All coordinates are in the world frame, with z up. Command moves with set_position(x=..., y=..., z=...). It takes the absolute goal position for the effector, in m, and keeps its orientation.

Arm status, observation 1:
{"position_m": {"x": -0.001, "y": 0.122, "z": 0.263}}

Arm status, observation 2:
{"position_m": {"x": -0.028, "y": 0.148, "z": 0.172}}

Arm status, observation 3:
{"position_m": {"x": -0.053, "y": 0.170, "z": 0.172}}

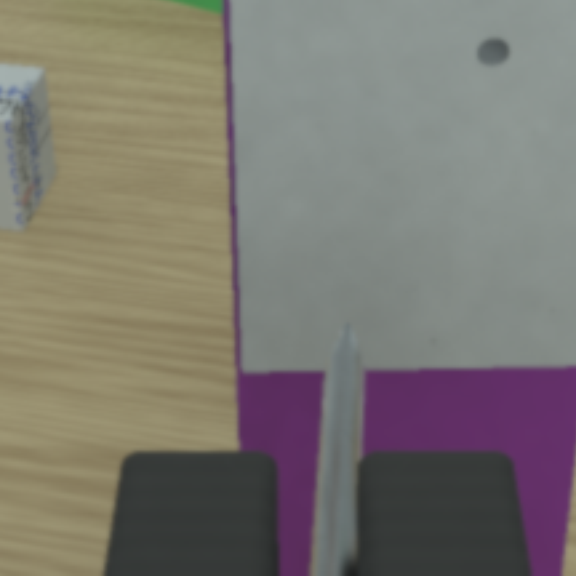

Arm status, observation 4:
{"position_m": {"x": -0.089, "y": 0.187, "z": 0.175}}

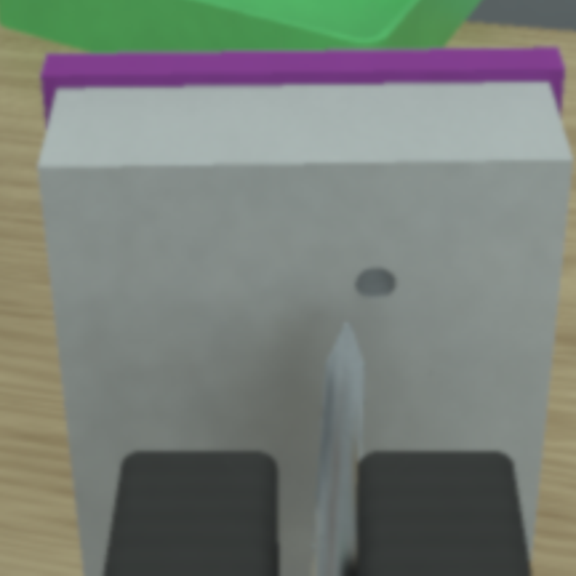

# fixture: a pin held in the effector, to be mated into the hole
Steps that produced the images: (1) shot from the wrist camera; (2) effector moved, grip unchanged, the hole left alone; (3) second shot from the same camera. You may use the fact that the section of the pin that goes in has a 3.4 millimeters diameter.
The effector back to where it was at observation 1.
set_position(x=-0.001, y=0.122, z=0.263)
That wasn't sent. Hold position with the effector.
set_position(x=-0.089, y=0.187, z=0.175)
